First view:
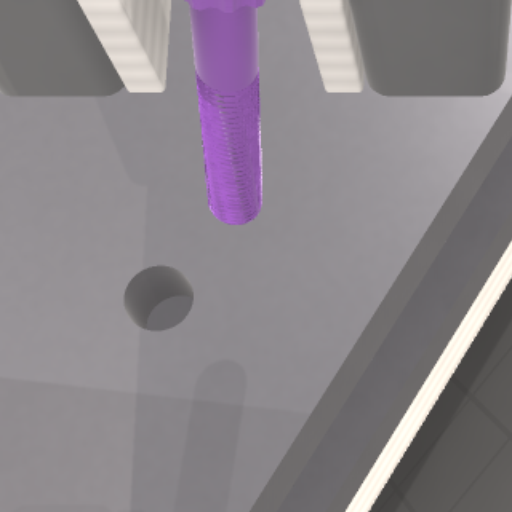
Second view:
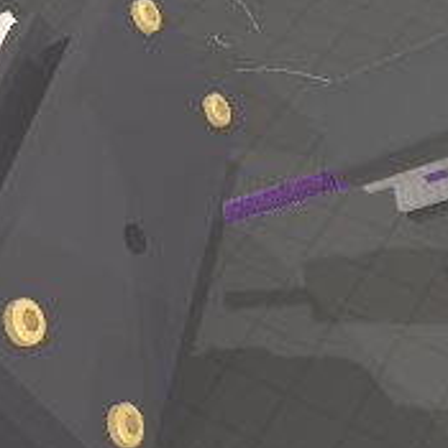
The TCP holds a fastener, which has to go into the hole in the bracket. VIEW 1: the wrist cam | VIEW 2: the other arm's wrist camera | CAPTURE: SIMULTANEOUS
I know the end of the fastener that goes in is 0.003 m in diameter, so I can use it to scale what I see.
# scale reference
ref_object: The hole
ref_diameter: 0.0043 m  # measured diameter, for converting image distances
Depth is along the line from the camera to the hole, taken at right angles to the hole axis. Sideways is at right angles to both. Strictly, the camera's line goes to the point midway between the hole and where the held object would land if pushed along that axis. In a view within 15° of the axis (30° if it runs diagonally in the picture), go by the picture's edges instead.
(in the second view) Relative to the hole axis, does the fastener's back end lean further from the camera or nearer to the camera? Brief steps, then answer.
If it were straight, the fastener would be seen about 62° from end-on
It's seen about 72° from end-on
Its back end leans 72 - 62 = 10° further from the camera, so its tip points nearer to the camera
So: Further

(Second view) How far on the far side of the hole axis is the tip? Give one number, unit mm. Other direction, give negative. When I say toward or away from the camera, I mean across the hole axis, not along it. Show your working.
The second view: tip at (227, 213), hole at (135, 238)
The first view: tip at (235, 202), hole at (158, 298)
Let g be the gap along the axis, d the offset away from the second view's camera, and s the offset downward in the second view
s ≈ 0.6 mm
In the second view it looks 11.2 mm out along the axis: 0.84 g + 0.55 d = 11.2
In the first view it looks 6.5 mm across the axis (right is positive): 0.98 d - 0.21 s = 6.5
Solving: g = 8.9 mm, d = 6.8 mm
So: 6.8
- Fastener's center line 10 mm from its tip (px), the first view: (229, 106)
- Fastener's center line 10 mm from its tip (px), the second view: (307, 187)
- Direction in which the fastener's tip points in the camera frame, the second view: [-0.87, 0.29, 0.41]
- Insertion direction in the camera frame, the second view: [-0.78, 0.28, 0.57]
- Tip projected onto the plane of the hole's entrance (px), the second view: (165, 234)
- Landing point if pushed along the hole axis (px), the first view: (265, 263)
